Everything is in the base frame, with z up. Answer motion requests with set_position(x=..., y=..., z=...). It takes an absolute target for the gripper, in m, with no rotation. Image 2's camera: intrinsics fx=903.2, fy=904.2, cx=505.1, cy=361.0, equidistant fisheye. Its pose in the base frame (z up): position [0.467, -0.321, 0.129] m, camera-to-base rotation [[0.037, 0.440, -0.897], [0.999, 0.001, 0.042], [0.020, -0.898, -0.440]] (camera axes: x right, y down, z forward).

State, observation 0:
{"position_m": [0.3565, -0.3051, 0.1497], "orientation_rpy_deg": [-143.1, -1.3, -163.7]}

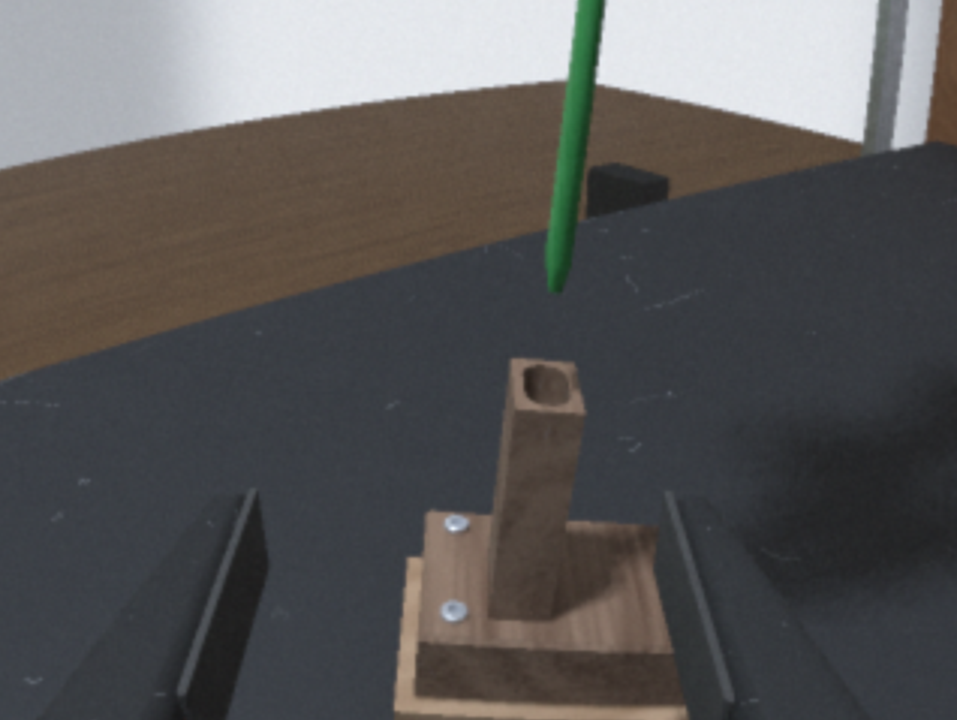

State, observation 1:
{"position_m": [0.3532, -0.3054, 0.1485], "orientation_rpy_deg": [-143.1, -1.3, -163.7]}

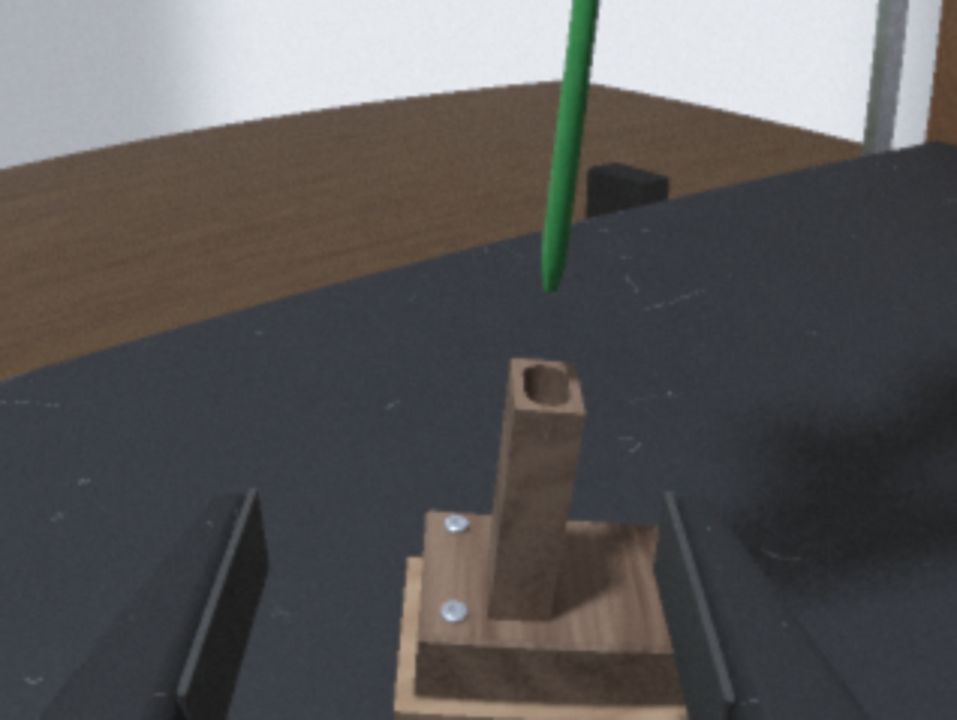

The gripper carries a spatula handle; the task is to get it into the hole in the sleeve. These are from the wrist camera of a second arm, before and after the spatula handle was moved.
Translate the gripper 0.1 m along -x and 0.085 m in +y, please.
set_position(x=0.2532, y=-0.2204, z=0.1485)
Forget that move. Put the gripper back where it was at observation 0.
set_position(x=0.3565, y=-0.3051, z=0.1497)
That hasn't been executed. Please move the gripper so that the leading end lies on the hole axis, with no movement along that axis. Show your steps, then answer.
Now at [0.3532, -0.3054, 0.1485]
Move by [0.0006, 0.0013, -0.0001]
x: 0.3532 + 0.0006 = 0.3538
y: -0.3054 + 0.0013 = -0.3041
z: 0.1485 - 0.0001 = 0.1484
Final answer: set_position(x=0.3538, y=-0.3041, z=0.1484)
